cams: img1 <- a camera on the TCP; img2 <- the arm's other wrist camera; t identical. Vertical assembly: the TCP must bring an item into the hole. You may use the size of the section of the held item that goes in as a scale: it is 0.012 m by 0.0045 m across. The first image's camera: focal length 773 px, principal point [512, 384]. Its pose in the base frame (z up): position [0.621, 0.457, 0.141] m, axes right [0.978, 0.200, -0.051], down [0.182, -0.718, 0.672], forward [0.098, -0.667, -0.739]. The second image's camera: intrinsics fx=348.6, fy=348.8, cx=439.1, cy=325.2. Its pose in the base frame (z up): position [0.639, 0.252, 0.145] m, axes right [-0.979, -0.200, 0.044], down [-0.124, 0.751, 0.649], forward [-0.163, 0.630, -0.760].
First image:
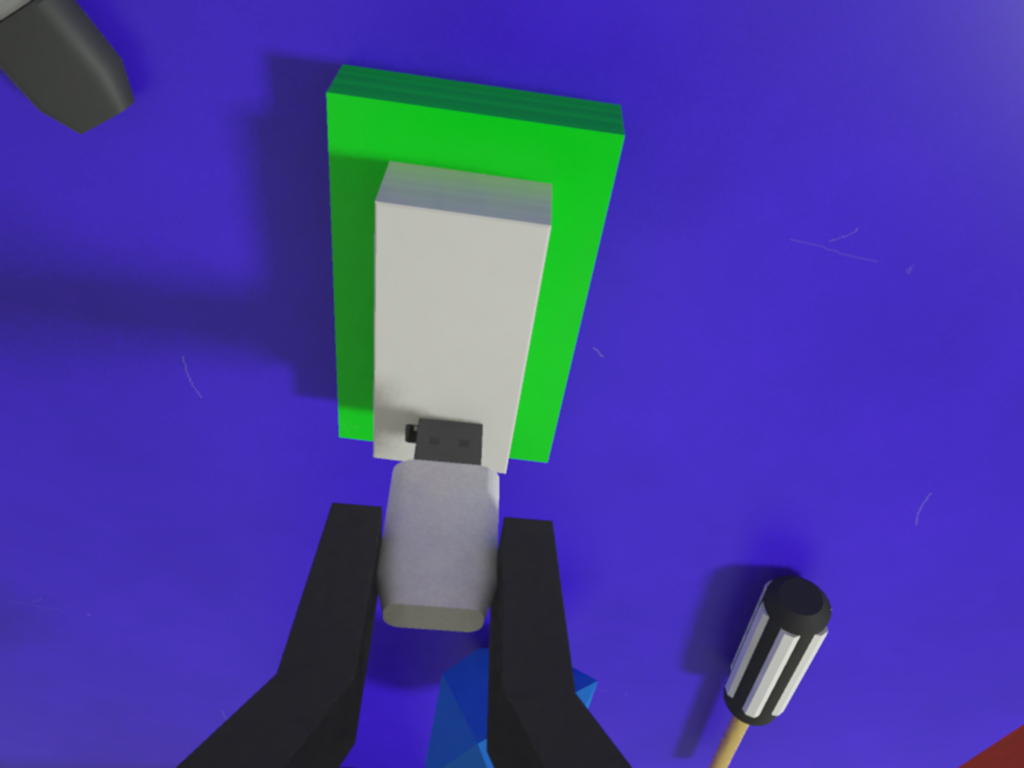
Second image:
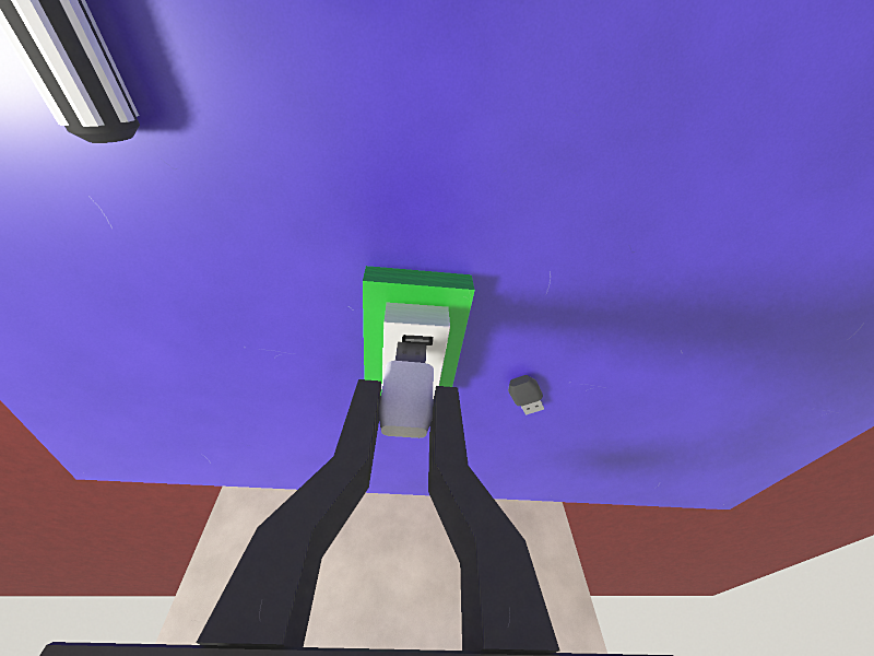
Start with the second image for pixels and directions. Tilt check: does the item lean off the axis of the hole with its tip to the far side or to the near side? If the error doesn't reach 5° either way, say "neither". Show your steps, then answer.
If it were straight, the item would be seen about 44° from end-on
It's seen about 45° from end-on
Its rear end leans 45 - 44 = 1° to the far side, so its tip points to the near side
Answer: neither
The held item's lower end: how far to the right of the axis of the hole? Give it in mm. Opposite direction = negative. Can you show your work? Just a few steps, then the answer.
Tip at [411, 346], hole at [417, 340]
Gap along the axis ≈ 0.4 mm
Pushed straight in, it lands at [411, 345]
Its miss has a component of 5.7 px left
Scale that way ≈ 2.41 px/mm
Offset = 5.7 / 2.41 = 2.4 mm
Answer: -2.4
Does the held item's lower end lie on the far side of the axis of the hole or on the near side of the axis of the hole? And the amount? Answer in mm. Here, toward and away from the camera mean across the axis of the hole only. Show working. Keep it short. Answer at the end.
The second image: tip at [411, 346], hole at [417, 340]
The first image: tip at [450, 428], hole at [438, 437]
Let g be the gap along the axis, d the offset away from the second image's camera, and s the offset to the right in the second image
s ≈ -2.4 mm
In the second image it looks 2.5 mm out along the axis: 0.68 g + 0.73 d + 0.01 s = 2.5
In the first image it looks -2.0 mm out along the axis: 0.73 g - 0.68 d + 0.08 s = -2.0
Solving: g = 0.4 mm, d = 3.1 mm
Answer: 3.1 mm to the far side
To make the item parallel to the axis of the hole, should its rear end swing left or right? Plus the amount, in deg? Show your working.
Tip at [411, 346]
30 mm back along its center line: [406, 406]
If it were straight, that would be at [410, 405]
The difference has a component of 4.0 px left
At about 2.85 px/mm, that's 4.0 / 2.85 = 1.4 mm
Its rear end leans asin(1.4 / 30) = 3° that way, so its tip points right
Answer: 3° right
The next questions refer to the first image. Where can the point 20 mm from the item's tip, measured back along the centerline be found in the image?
[443, 512]
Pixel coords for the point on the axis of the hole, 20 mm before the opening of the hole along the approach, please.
[424, 521]
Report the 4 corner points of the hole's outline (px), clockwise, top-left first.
[405, 423], [472, 431], [470, 450], [404, 442]
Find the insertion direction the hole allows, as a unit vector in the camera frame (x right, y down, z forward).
[0.05, -0.67, 0.74]
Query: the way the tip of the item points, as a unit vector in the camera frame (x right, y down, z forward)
[0.00, -0.66, 0.75]
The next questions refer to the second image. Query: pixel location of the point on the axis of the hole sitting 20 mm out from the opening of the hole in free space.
[417, 377]
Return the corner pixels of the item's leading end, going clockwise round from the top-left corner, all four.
[397, 341], [426, 343], [425, 351], [397, 348]
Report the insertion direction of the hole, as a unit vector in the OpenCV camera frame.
[-0.04, -0.65, 0.76]
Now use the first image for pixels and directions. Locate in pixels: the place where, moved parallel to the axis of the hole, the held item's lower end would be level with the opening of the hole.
[450, 426]
